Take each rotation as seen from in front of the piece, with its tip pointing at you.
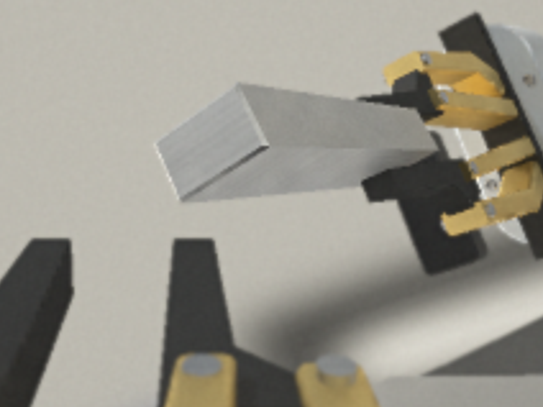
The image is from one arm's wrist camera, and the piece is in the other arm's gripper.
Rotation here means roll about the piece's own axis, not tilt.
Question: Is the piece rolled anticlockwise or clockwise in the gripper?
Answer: Anticlockwise
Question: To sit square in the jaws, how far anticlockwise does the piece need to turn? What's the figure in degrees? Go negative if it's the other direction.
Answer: -7
